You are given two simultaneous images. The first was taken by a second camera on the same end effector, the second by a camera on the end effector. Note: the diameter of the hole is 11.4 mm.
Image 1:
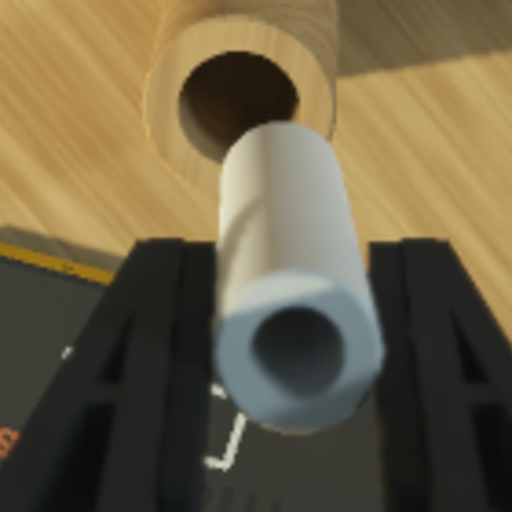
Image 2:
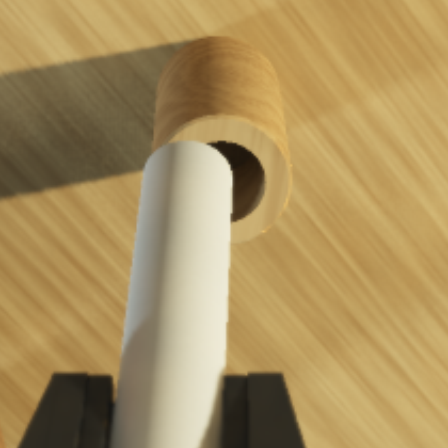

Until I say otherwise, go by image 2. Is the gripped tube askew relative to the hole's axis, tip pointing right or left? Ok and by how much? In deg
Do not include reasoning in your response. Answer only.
Right, 2°

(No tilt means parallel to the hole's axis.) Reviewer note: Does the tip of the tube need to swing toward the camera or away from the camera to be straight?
The tip needs to swing 11° away from the camera.

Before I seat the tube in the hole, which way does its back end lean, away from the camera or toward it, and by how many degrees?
Away from the camera, by 11 degrees.

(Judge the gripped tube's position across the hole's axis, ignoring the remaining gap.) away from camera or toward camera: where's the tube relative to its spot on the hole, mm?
toward camera, 4.0 mm

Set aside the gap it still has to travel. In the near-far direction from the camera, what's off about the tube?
It's too near the camera.

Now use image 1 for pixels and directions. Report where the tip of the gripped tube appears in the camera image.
x=281, y=181

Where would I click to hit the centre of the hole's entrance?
x=238, y=109

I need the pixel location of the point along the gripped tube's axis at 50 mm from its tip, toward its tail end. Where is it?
x=293, y=312

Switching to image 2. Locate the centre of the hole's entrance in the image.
x=221, y=183

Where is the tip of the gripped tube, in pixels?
x=187, y=178

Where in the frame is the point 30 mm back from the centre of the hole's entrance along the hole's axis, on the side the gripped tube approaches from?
x=224, y=296

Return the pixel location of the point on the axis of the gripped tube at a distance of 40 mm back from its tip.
x=168, y=411

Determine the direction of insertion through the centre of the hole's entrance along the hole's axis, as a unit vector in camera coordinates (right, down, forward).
[-0.02, -0.54, 0.84]

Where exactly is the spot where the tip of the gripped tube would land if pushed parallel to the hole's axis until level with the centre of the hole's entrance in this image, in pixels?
x=188, y=153

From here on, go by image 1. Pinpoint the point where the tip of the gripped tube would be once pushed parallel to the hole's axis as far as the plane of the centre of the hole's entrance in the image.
x=283, y=151

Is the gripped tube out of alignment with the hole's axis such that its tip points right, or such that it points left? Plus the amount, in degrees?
Left, 1°

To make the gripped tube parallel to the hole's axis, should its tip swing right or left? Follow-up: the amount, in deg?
Right, 1°
